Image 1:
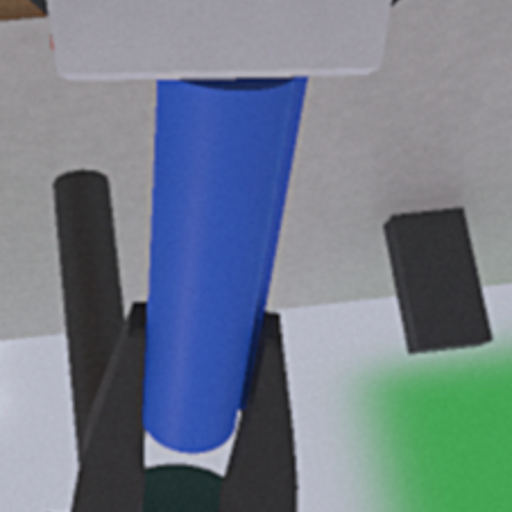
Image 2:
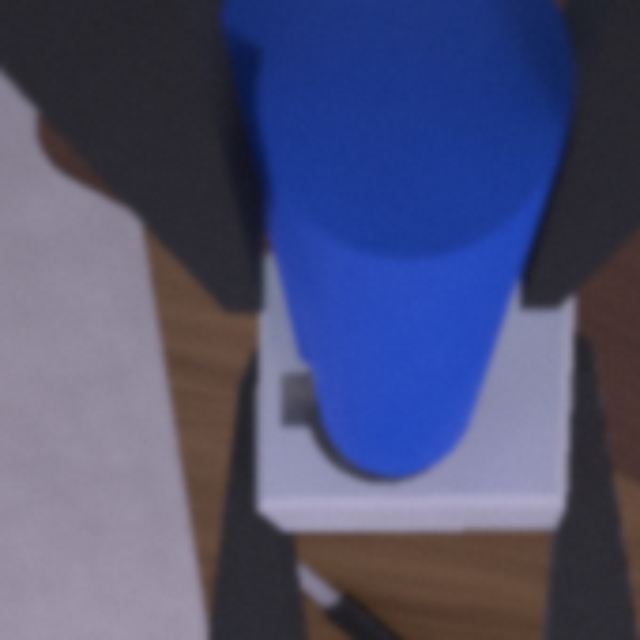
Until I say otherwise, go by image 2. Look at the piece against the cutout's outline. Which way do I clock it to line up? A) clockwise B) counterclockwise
B
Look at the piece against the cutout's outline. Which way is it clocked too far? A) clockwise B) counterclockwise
A
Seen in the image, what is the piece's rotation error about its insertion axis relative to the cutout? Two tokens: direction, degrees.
clockwise 31
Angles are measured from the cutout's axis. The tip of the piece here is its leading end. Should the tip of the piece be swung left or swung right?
It should be swung right.
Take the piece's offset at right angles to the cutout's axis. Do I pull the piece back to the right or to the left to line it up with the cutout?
left
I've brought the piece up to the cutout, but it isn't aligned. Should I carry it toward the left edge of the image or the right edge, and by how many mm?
The left edge, 2.1 mm
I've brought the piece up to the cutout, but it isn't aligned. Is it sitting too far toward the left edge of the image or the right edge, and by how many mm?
The right edge, 2.1 mm
